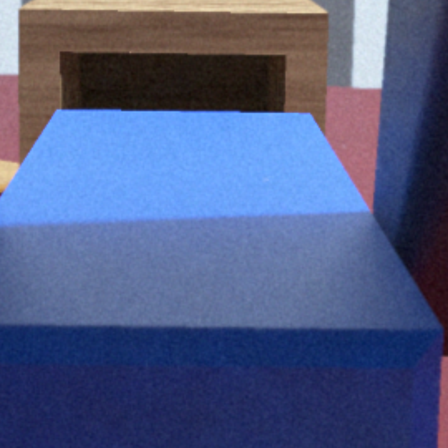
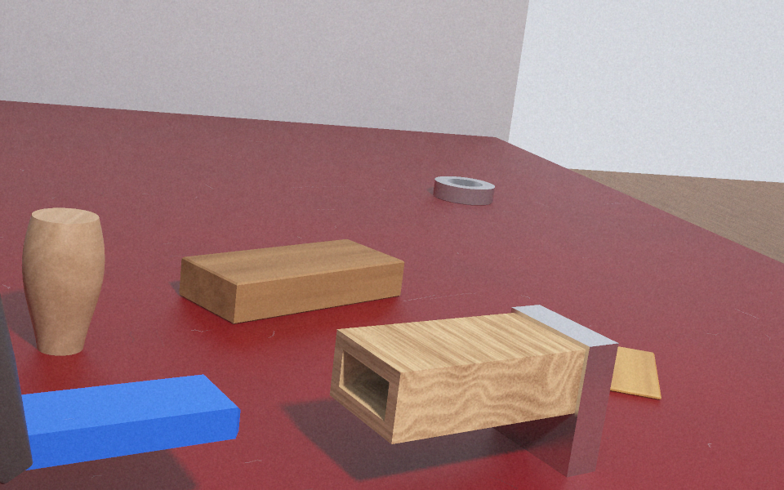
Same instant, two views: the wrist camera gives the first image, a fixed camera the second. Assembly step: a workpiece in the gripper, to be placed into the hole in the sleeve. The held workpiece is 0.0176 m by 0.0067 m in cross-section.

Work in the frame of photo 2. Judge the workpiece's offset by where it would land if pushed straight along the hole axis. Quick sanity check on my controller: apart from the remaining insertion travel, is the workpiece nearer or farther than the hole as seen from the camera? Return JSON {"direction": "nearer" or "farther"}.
{"direction": "nearer"}
